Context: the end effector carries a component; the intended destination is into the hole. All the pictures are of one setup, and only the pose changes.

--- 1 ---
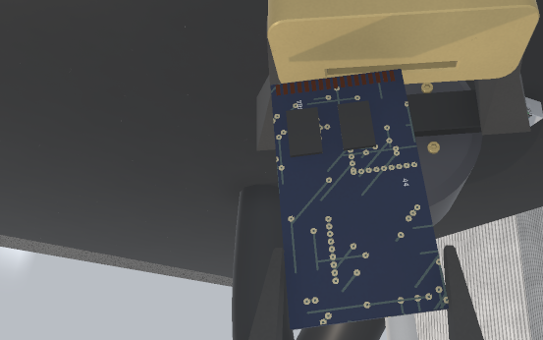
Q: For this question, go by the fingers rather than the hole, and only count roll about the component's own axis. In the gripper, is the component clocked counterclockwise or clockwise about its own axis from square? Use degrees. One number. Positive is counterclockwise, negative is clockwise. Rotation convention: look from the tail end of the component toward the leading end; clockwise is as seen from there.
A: 0
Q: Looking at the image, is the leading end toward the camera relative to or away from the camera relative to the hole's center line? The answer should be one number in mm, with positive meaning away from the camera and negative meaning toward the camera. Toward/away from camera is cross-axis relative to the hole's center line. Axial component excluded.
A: -4.5
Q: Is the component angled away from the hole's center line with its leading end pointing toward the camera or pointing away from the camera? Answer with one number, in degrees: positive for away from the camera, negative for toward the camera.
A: -1
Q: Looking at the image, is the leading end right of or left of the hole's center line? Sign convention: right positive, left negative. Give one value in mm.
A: -16.2
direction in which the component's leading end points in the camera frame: [-0.13, -0.93, 0.35]

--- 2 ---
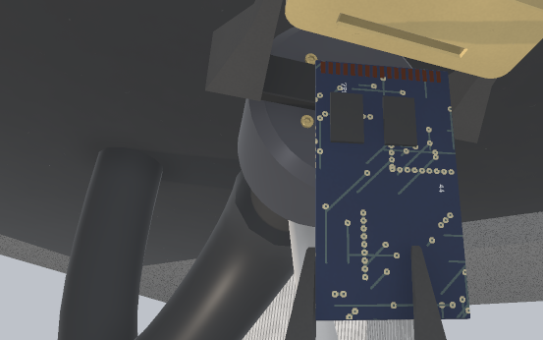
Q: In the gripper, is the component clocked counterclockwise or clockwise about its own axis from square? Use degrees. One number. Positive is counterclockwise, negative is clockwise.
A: -11
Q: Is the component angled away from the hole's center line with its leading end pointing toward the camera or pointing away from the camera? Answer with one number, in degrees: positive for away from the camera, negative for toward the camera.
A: -6
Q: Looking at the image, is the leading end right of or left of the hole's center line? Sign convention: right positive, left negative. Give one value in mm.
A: -6.3
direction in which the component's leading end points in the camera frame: [-0.02, -0.96, 0.27]

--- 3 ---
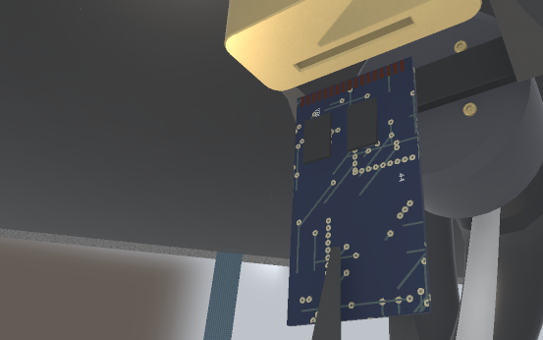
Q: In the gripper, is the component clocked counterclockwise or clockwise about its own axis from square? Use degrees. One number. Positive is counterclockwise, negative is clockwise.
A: 27
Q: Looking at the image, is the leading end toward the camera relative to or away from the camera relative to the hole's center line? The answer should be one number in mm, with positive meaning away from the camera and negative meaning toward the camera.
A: 0.2
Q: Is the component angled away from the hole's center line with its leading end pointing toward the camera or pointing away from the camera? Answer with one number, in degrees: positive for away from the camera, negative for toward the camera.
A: 0
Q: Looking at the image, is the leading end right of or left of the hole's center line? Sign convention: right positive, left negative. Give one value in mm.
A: 0.1
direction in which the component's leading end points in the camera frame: [-0.01, -0.93, 0.37]

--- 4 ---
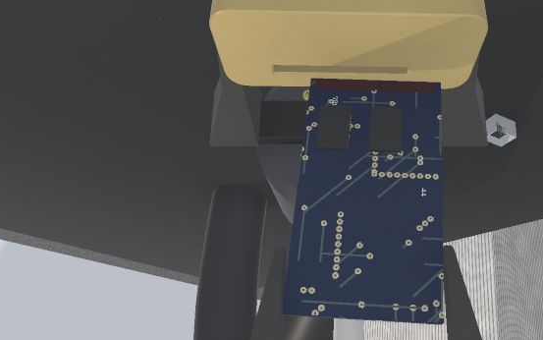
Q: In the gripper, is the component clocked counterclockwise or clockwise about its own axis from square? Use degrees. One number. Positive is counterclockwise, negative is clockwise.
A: 0
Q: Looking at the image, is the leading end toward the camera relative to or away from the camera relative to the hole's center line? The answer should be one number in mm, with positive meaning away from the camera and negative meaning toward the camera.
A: 1.2
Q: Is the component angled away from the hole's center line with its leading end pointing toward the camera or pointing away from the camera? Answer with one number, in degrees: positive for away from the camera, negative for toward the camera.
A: 0
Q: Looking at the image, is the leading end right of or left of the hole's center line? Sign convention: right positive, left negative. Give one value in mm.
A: 9.8
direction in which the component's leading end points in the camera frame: [0.07, -0.92, 0.38]

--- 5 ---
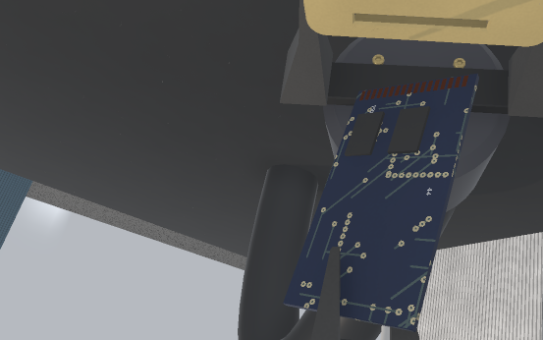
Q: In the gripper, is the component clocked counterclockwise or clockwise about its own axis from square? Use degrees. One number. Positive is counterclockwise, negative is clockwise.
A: 30
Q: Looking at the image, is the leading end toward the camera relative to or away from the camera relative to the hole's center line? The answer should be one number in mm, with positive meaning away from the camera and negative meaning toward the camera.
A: 4.2
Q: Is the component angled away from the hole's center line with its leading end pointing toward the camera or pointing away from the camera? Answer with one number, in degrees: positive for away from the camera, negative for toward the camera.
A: 0
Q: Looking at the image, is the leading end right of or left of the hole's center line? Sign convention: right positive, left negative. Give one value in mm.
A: -0.6
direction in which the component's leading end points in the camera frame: [0.29, -0.89, 0.34]

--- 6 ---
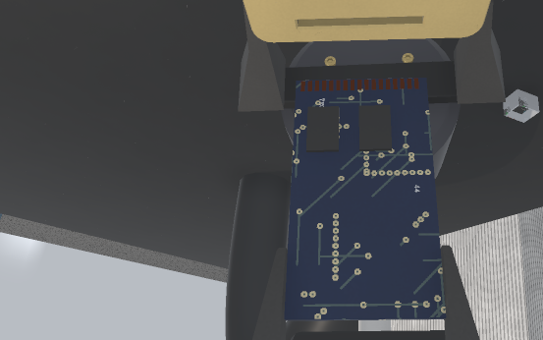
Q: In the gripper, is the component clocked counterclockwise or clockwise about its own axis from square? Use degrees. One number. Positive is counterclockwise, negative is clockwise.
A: 0
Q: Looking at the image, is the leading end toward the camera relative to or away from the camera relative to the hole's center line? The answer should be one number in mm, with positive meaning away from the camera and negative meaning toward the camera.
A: 0.0
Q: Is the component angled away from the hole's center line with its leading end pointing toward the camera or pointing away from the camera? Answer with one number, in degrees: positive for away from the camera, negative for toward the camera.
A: 0
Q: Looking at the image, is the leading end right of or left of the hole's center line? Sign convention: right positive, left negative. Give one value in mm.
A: 0.0
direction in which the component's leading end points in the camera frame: [0.00, -0.93, 0.38]

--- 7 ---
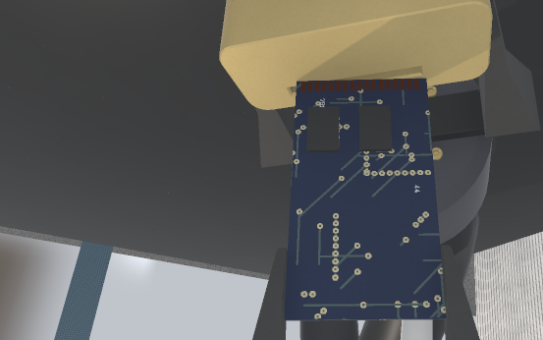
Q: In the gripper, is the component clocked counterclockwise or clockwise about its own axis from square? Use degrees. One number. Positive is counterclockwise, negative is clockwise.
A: 0
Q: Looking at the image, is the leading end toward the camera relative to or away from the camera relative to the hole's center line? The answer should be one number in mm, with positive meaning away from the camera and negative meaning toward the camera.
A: -0.4
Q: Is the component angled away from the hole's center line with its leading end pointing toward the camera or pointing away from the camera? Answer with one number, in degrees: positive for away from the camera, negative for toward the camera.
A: 0
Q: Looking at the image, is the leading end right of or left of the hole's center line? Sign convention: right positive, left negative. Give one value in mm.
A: 2.2
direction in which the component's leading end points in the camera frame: [0.00, -0.92, 0.38]

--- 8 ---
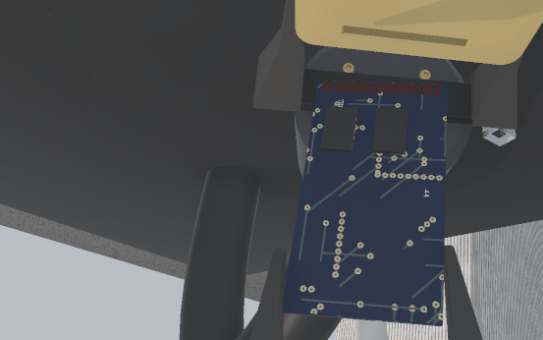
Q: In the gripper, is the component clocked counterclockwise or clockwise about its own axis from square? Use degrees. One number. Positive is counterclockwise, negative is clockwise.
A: 3
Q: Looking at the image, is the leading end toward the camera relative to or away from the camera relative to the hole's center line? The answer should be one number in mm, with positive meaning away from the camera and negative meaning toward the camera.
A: -1.2
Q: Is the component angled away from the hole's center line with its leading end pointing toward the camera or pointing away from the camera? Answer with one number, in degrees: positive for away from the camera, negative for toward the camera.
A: 1
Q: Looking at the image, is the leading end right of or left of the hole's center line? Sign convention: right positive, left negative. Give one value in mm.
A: -7.1
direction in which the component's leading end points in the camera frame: [0.10, -0.91, 0.40]
